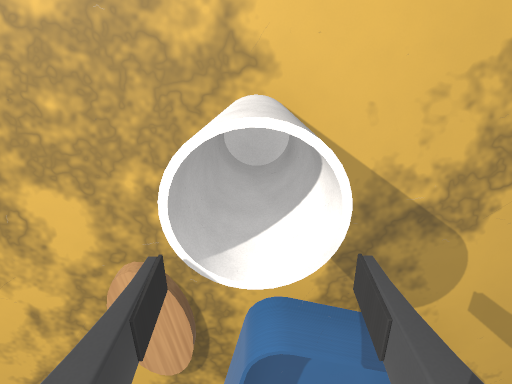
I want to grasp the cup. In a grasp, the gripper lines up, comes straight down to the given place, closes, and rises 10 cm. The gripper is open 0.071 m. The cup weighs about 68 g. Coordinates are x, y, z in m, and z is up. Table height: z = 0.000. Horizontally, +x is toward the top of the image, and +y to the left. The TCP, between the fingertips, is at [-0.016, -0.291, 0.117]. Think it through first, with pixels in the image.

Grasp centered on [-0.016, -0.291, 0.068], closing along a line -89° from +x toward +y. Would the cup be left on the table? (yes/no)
Open fingertips: [189, 210] and [330, 210]
Their height above the table: 0.068 m
Way in: clear.
The fingers overlap it by 0.043 m from their tips.
Width at the pads: 0.061 m
Once gripped, the pads press on it about 20° from head-on.
Weight: about 68 g
Center of mass: [256, 160], 0.023 m horizontally from the middle of where it's gripped
The pads can hold that.
Answer: no
